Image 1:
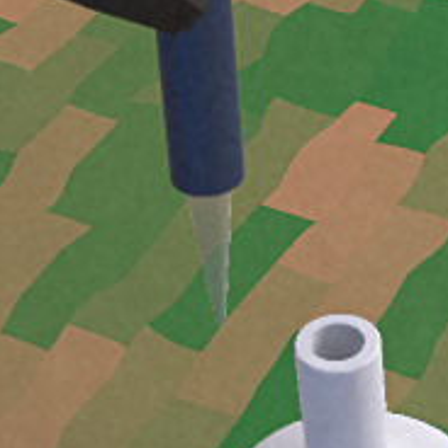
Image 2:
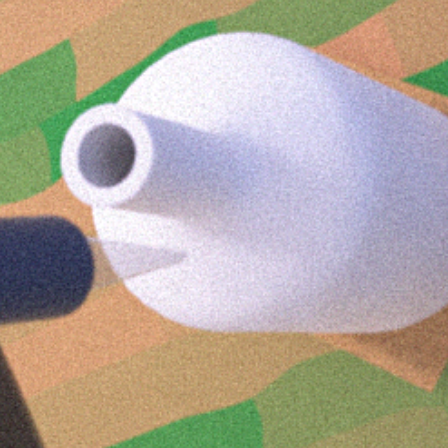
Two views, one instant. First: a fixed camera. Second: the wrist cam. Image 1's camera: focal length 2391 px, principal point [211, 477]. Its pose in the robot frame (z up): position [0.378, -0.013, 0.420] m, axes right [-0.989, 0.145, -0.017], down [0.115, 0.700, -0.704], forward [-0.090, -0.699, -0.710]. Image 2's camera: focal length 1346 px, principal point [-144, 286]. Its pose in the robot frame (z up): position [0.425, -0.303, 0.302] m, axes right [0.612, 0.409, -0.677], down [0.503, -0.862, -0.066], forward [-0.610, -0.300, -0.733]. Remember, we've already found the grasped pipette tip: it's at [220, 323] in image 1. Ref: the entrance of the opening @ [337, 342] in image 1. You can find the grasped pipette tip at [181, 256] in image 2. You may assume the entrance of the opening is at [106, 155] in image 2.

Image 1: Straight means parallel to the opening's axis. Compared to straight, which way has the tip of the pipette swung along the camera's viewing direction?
Toward the camera
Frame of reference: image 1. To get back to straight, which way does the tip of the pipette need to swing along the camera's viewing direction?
Away from the camera
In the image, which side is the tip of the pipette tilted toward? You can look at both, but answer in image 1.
Left
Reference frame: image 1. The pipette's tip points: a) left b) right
a
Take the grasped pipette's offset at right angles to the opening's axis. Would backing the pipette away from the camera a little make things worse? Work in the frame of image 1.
Yes
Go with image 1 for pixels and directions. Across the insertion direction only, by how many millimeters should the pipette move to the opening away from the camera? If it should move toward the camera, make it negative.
-4.5 mm
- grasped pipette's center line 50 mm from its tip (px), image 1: [199, 84]
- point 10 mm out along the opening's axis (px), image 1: [333, 301]
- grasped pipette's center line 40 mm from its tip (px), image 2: [11, 270]
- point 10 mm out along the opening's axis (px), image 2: [74, 148]
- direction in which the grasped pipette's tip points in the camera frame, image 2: [0.70, -0.06, 0.72]
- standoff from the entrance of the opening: 3.8 mm
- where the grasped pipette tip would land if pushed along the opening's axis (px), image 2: [193, 257]
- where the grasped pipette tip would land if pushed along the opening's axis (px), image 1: [222, 338]
